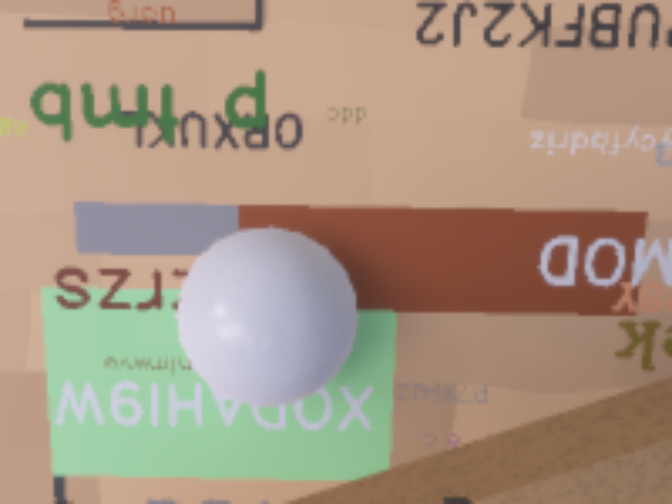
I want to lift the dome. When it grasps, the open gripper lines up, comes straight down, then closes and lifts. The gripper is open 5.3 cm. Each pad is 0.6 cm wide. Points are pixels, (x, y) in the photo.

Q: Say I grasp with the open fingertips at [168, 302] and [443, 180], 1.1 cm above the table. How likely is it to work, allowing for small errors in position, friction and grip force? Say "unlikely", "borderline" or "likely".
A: unlikely
